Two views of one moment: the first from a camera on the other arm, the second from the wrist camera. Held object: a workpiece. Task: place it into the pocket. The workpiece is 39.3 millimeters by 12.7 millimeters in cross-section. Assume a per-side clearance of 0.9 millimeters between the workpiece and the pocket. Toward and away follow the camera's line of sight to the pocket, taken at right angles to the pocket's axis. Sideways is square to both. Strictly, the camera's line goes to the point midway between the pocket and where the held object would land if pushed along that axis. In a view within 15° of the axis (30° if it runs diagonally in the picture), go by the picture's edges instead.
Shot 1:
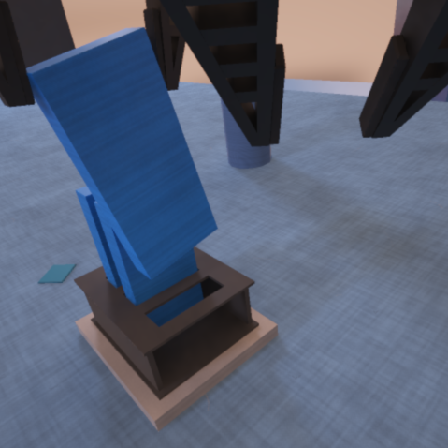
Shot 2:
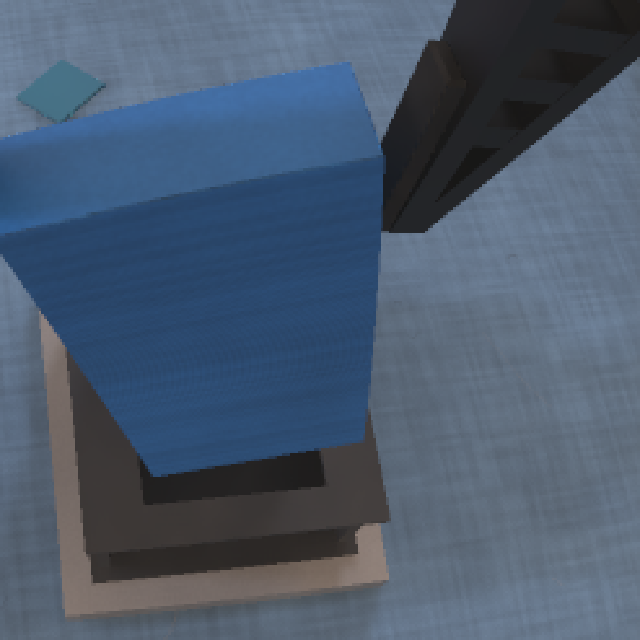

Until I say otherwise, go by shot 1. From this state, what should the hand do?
Tilt the workpiece's back end 10° right and 6° away from the camera, pivoting on its leading end. Move the workpiece 0.20 cm left and 0.36 cm away from the camera. Then guide it straight in.
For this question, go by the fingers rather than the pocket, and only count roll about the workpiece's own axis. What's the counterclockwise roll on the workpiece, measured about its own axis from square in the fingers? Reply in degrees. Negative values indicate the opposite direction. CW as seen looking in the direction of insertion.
0
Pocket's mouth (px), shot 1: [185, 299]
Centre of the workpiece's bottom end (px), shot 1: [178, 248]
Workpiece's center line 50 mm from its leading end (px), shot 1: [132, 150]
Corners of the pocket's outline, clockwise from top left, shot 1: [143, 313], [208, 275], [224, 285], [159, 327]
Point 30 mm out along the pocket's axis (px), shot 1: [174, 250]
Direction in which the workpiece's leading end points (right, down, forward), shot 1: [0.23, 0.73, 0.64]
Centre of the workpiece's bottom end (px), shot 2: [253, 427]
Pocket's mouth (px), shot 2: [232, 464]
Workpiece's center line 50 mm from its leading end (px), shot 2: [221, 304]
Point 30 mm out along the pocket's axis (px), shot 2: [247, 412]
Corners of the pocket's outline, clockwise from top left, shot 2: [136, 443], [316, 424], [327, 485], [143, 505]
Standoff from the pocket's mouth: 3.28 cm
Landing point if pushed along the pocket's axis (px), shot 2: [235, 482]
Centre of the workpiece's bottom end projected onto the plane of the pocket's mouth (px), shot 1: [190, 302]
